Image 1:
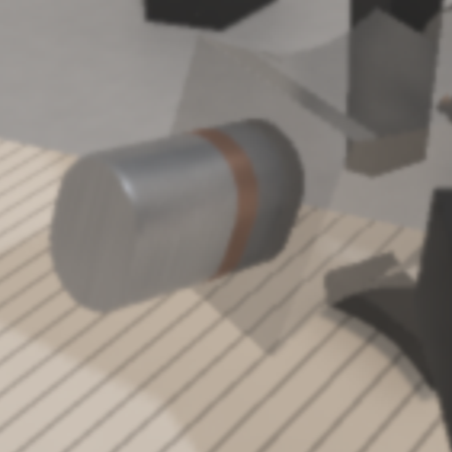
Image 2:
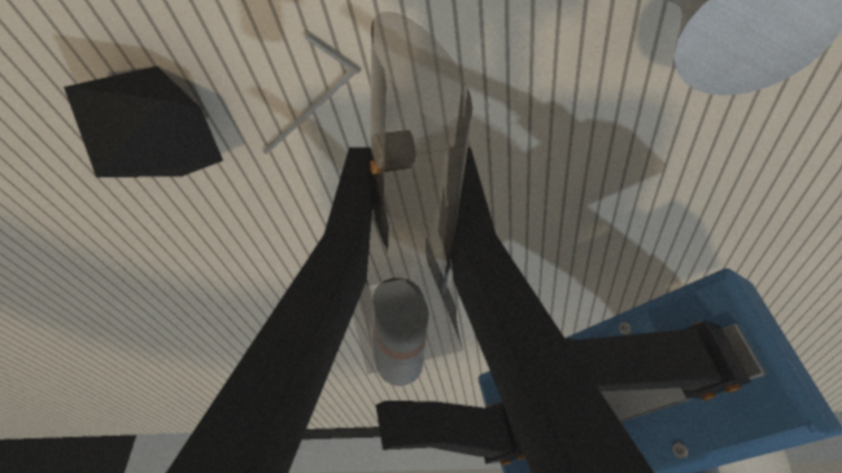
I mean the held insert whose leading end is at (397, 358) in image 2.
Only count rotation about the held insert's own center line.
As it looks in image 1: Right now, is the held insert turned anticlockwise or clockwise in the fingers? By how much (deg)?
clockwise, 17 deg
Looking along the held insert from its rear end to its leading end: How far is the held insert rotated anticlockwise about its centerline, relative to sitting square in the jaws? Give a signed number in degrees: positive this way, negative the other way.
17
